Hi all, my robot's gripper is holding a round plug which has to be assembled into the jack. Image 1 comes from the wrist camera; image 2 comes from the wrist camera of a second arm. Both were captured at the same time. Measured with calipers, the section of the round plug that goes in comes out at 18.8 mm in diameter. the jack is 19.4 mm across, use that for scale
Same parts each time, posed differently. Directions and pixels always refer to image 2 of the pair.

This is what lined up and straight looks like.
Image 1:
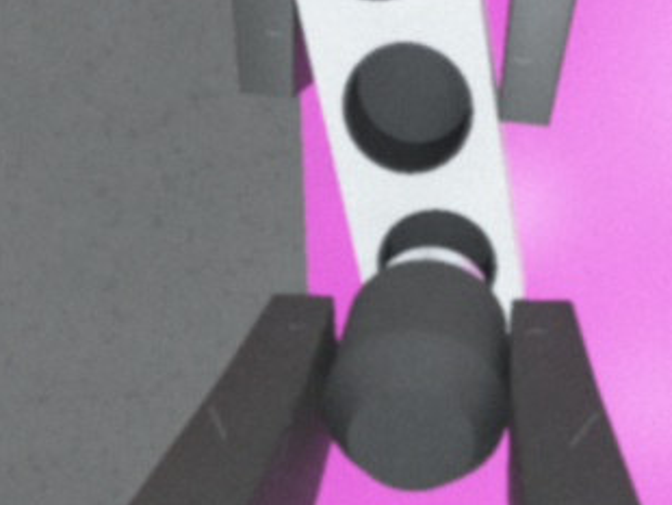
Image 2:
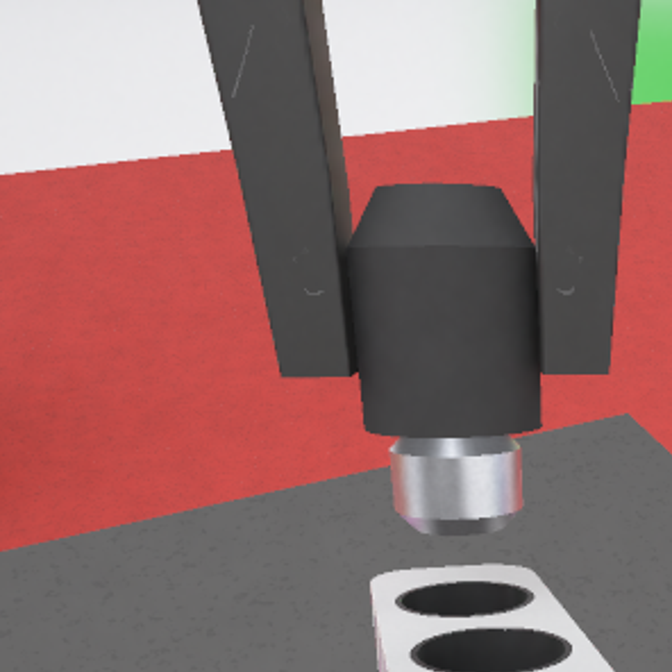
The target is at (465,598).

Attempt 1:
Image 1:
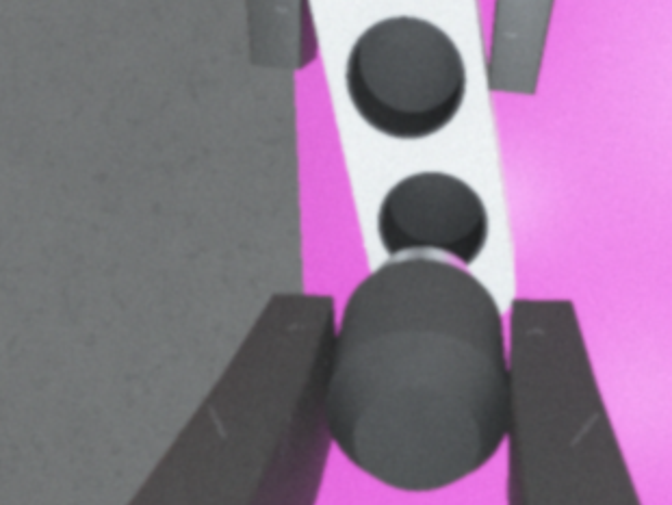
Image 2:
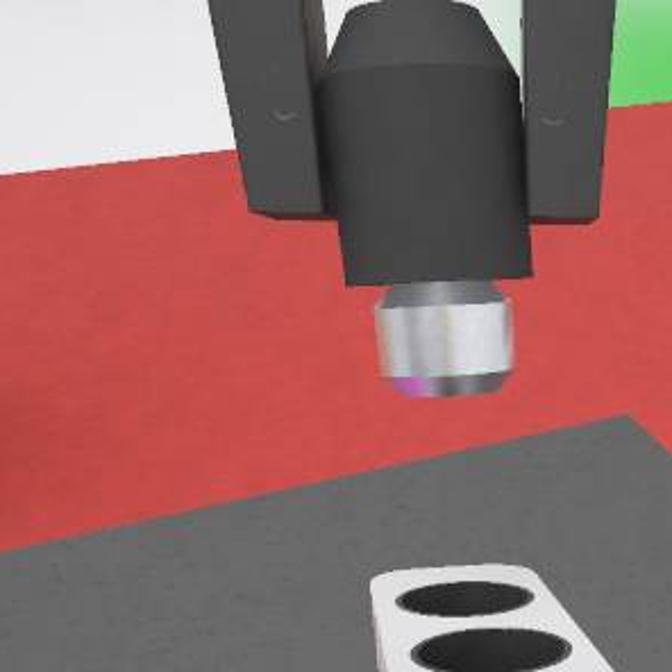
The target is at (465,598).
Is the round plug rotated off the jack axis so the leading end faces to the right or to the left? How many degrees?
2° right
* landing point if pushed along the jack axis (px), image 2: (465,598)

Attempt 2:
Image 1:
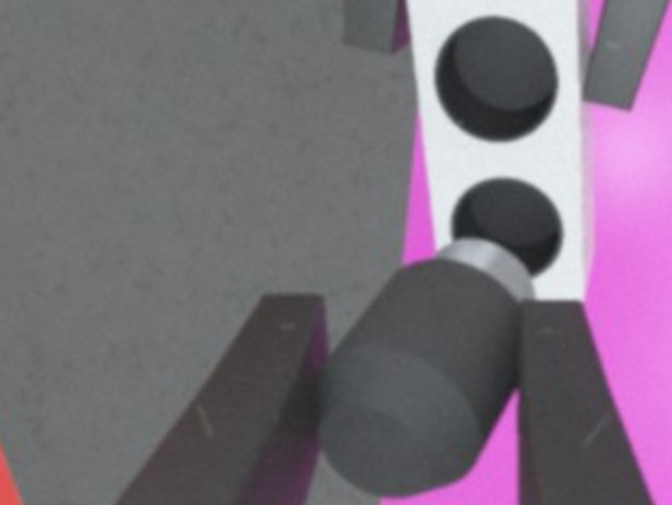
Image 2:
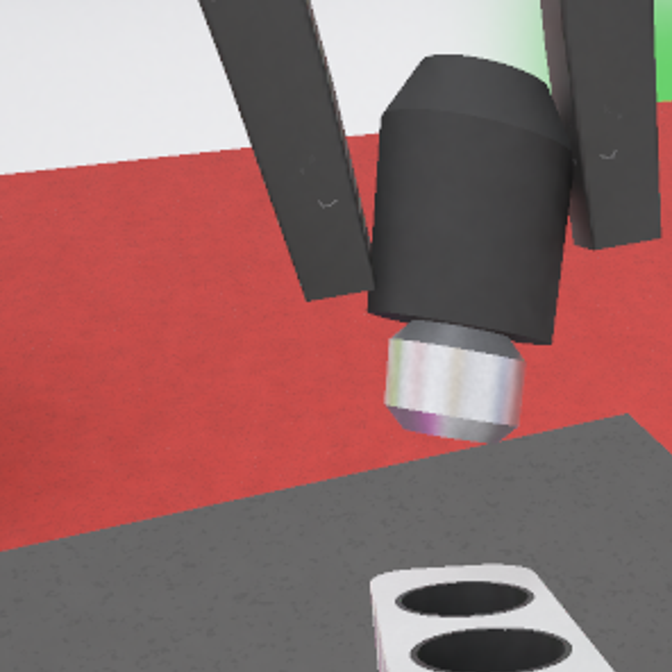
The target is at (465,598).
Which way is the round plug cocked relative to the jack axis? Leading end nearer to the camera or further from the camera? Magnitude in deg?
5° nearer
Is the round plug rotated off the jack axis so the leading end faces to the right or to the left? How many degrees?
10° left
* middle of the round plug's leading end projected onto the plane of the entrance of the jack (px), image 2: (461,603)

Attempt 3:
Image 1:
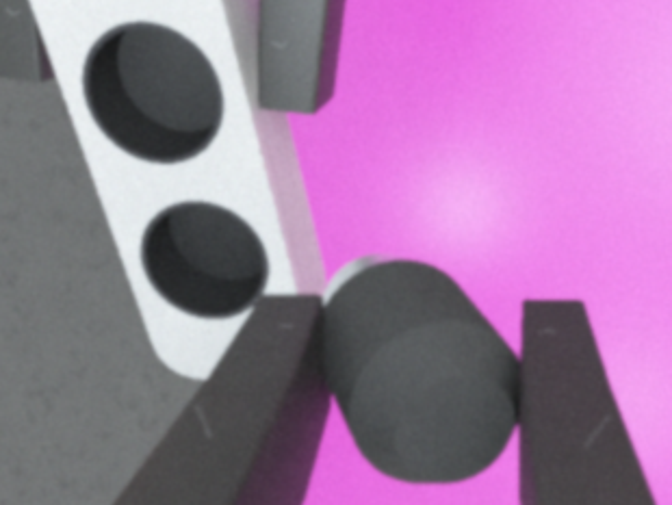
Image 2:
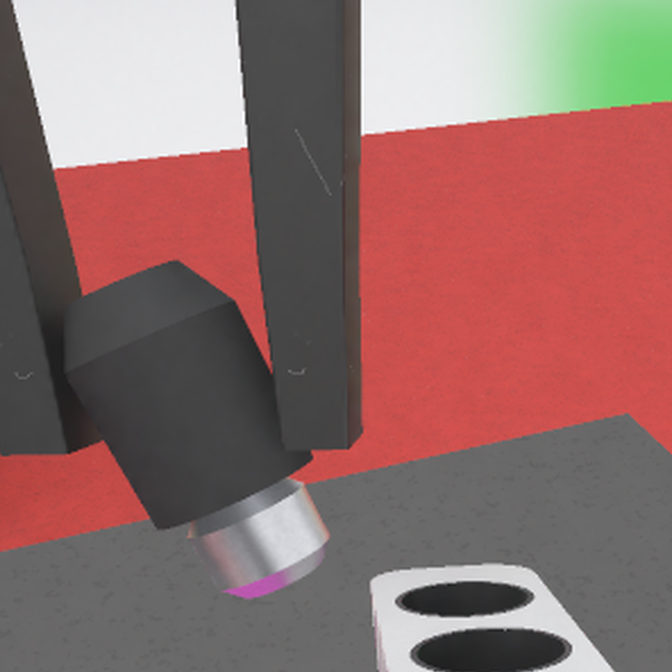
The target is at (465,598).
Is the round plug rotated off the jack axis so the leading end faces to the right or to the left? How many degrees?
21° right
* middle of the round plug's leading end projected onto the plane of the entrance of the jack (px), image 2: (285,595)
